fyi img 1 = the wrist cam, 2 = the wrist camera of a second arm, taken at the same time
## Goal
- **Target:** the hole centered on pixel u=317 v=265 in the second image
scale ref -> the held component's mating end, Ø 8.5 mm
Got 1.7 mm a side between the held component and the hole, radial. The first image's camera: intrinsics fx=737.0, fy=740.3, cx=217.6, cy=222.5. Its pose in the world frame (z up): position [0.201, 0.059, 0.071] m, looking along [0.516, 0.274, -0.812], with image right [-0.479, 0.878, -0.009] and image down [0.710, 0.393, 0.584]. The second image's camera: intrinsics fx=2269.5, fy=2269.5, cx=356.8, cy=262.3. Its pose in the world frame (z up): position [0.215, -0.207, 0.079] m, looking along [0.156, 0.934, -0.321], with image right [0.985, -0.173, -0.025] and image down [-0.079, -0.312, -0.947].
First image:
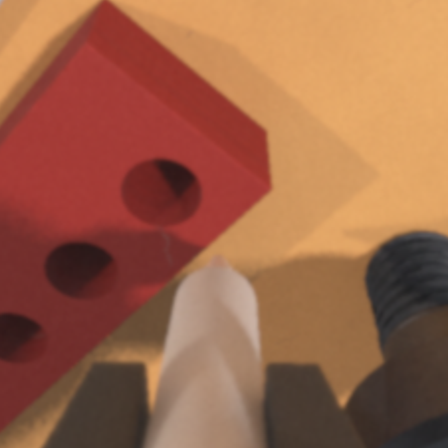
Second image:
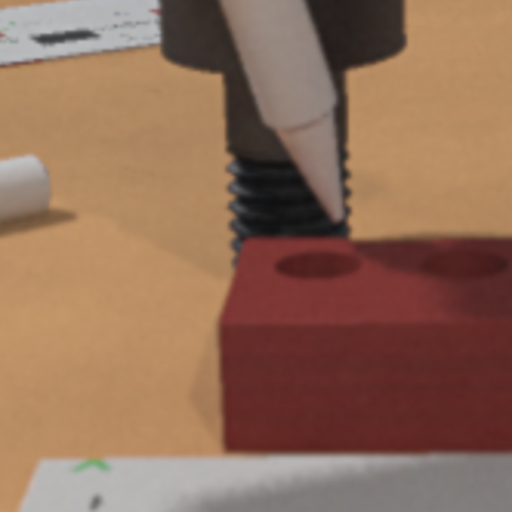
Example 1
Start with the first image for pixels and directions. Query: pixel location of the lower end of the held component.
(218, 259)

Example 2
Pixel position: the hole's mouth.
(161, 193)

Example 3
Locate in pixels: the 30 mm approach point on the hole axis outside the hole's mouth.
(142, 341)

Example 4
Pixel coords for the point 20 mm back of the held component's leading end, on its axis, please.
(215, 311)

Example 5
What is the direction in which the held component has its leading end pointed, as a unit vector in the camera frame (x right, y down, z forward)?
[0.02, -0.27, 0.96]

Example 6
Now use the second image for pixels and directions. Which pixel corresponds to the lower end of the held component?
(337, 217)

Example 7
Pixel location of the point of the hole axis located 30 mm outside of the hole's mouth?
(310, 47)

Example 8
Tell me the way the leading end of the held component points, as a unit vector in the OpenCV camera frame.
[0.28, 0.81, 0.51]

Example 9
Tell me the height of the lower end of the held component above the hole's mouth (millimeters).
2.7

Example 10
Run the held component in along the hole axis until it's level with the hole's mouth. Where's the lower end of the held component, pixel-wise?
(338, 235)

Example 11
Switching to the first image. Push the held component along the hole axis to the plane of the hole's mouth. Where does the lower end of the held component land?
(218, 248)

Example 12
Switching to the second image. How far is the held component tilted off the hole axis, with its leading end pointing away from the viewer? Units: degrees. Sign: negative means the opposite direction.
13

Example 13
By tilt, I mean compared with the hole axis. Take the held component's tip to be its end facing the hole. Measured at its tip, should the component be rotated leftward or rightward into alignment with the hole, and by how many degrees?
Leftward, 15°

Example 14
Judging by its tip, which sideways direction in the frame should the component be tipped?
Left

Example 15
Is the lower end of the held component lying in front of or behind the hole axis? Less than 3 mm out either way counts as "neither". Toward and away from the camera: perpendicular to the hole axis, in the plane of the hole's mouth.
Behind

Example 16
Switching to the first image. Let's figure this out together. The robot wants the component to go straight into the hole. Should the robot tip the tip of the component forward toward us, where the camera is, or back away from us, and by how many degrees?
Forward toward us, 20 degrees.

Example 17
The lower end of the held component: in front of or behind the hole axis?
Behind
